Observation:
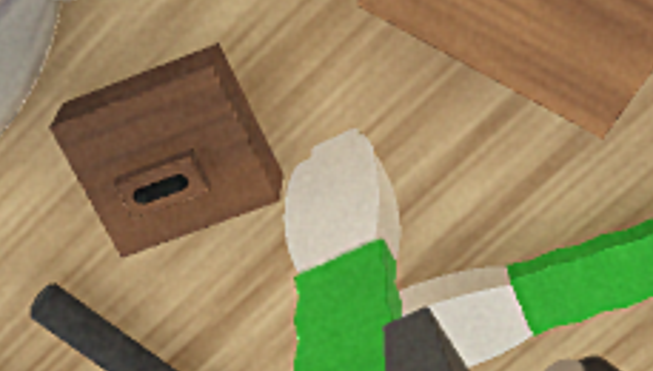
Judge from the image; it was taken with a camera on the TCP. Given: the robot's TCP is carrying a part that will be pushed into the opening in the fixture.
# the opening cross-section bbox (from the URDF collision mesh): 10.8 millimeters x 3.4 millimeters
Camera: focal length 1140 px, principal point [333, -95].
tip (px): [336, 142]
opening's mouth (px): [160, 189]
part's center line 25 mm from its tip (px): [341, 219]
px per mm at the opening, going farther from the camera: 4.9
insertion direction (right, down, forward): [0.03, -0.30, 0.95]
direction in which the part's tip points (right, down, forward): [-0.03, -0.26, 0.96]
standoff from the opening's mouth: 1.4 mm
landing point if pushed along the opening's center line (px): [337, 138]
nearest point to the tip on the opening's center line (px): [159, 193]

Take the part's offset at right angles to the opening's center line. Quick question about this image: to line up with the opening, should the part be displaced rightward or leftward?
It should be displaced leftward.

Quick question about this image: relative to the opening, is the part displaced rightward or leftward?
It's displaced rightward.

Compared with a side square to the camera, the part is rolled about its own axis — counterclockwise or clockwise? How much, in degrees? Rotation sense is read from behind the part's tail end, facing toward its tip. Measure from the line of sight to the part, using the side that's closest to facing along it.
23° counterclockwise

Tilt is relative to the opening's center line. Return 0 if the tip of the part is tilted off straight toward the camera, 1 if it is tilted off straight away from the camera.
1

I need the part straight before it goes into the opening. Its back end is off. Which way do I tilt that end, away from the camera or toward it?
Away from the camera.

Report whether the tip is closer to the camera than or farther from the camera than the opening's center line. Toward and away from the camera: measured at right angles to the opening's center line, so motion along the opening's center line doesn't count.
closer

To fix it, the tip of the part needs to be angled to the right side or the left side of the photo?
It needs to be angled to the right side.

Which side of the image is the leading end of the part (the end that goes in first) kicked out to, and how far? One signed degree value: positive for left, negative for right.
3°

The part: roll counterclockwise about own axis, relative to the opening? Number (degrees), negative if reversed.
+3
